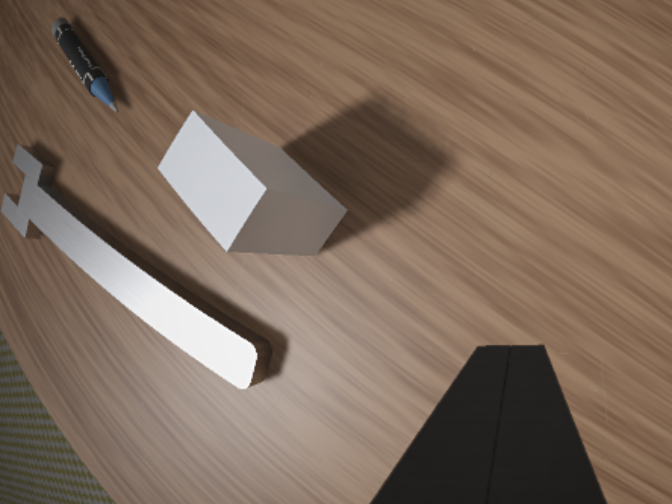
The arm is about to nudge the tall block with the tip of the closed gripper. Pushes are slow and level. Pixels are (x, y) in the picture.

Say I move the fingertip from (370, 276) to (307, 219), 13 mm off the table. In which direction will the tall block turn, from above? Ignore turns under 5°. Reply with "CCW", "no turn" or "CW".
no turn
